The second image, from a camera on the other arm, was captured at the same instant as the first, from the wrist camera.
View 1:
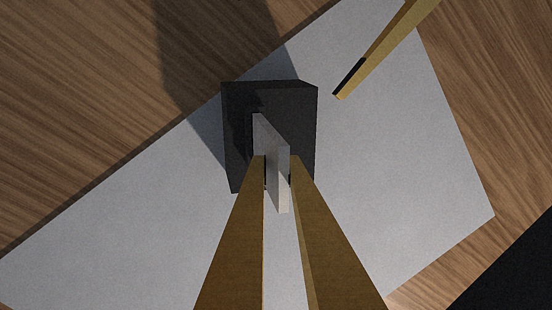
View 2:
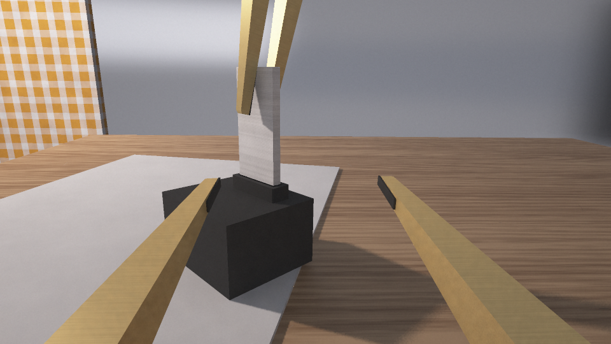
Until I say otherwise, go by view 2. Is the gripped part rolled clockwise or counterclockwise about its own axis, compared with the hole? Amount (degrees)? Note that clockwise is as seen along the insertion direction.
0°
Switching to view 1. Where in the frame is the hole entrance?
[256, 138]
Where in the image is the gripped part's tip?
[257, 138]
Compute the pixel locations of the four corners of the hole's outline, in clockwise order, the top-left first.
[251, 112], [260, 112], [261, 162], [253, 163]
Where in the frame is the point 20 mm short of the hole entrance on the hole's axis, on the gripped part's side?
[263, 148]
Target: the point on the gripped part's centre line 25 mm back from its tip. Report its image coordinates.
[265, 151]
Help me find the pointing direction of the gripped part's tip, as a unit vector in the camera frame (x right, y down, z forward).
[-0.24, -0.34, 0.91]
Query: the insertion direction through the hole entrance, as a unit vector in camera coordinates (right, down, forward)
[-0.24, -0.34, 0.91]
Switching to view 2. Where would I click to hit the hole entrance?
[259, 179]
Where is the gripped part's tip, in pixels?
[259, 179]
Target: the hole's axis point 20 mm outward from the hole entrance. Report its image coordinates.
[258, 147]
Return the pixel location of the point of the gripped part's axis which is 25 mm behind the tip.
[258, 138]
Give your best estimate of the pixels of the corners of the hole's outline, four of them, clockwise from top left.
[239, 174], [246, 173], [281, 184], [273, 186]
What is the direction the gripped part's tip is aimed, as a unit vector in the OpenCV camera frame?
[-0.01, 0.96, 0.27]
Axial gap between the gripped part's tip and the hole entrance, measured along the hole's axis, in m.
0.000 m
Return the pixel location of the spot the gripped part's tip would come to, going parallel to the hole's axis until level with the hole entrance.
[259, 179]
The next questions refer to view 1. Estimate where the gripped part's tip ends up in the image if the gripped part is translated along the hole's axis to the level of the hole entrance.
[257, 138]
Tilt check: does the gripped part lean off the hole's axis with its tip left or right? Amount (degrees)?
0°
